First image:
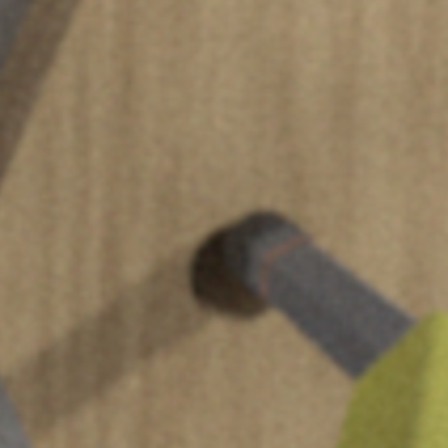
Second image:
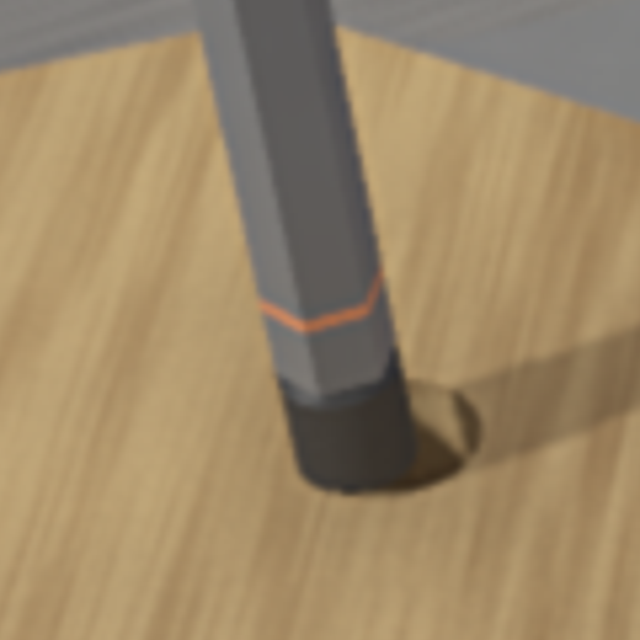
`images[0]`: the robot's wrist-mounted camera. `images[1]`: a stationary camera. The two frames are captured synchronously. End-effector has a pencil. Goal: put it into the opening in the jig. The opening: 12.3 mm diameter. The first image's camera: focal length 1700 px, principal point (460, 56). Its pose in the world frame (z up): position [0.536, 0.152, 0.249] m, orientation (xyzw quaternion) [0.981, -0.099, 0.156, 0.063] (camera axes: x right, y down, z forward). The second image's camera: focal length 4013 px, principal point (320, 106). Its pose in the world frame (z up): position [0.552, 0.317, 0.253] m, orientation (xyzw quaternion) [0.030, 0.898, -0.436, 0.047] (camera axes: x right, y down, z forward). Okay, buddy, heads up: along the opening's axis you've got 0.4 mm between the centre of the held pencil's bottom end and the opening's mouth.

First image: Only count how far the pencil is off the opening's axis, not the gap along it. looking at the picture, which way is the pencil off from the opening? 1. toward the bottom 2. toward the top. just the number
2
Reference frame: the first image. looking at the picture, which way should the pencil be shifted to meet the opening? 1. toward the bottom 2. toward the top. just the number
1
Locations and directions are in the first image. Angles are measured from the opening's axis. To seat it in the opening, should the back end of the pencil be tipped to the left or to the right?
left
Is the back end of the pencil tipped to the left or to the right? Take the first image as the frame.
right
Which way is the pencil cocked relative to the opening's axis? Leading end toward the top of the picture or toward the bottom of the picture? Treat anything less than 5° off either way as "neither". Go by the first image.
neither
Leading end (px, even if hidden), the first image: (259, 244)
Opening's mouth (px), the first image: (238, 273)
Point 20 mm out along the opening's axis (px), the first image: (274, 312)
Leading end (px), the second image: (359, 462)
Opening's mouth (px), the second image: (400, 435)
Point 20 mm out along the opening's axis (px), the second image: (372, 229)
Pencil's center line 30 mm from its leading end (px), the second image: (290, 136)
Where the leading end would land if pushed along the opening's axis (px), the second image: (359, 466)
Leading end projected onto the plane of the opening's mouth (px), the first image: (259, 244)
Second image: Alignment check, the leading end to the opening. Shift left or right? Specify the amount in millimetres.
Right, 3.3 mm
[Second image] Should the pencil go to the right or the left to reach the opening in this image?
The right
